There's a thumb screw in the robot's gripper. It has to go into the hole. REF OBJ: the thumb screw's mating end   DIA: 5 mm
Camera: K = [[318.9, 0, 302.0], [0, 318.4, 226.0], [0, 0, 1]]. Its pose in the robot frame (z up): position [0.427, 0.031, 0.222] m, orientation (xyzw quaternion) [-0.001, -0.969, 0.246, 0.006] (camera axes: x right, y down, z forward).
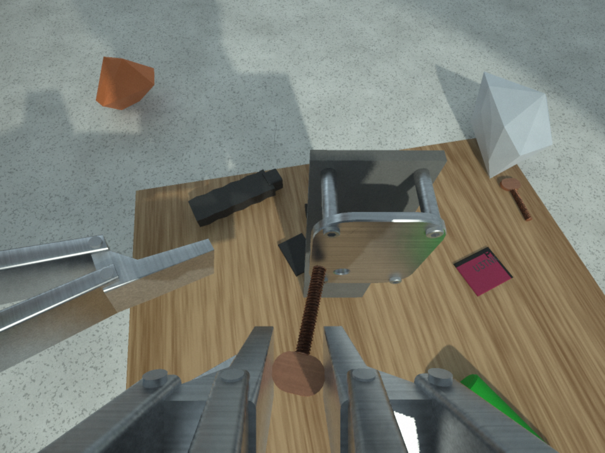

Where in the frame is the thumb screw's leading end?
[319, 267]
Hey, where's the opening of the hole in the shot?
[341, 271]
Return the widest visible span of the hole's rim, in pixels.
15 px
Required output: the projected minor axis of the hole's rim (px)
5 px
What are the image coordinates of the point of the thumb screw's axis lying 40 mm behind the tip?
[294, 391]
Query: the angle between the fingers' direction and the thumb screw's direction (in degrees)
61°
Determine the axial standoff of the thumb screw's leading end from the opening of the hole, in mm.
1.6 mm
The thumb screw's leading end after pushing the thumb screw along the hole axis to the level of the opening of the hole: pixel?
[319, 263]
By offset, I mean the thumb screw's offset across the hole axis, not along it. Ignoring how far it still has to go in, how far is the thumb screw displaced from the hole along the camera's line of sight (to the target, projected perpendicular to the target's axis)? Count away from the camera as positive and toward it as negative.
-9.2 mm
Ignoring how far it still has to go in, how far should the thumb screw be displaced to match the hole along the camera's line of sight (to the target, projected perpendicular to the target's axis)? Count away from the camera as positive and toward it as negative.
+9.2 mm
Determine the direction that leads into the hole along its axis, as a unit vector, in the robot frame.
[0.00, -1.00, 0.00]
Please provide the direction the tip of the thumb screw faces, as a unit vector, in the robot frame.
[-0.22, -0.98, -0.01]
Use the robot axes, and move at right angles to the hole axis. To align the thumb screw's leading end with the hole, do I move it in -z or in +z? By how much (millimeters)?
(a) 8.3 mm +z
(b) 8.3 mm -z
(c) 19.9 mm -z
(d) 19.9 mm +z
b
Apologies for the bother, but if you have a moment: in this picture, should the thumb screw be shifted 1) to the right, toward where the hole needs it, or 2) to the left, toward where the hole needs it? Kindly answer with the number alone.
1
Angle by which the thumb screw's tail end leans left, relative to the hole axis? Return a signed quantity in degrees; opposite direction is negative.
12
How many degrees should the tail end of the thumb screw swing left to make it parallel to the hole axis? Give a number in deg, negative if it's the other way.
-12
